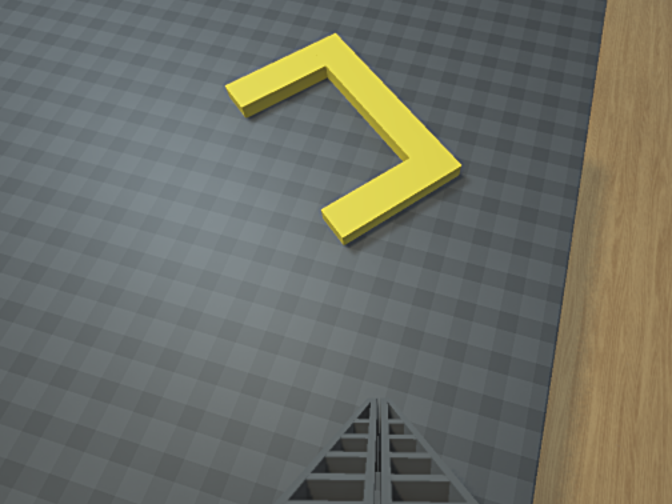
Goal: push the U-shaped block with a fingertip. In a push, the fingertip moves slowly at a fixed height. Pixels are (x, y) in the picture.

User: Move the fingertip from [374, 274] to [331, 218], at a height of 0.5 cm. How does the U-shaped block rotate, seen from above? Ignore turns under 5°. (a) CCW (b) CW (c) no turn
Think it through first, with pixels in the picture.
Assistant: In the picture, it goes mostly up.
The center of mass is at [353, 121].
The push's line passes left of the center of mass.
Pushing up, left of the center of mass, turns it clockwise.
Answer: b
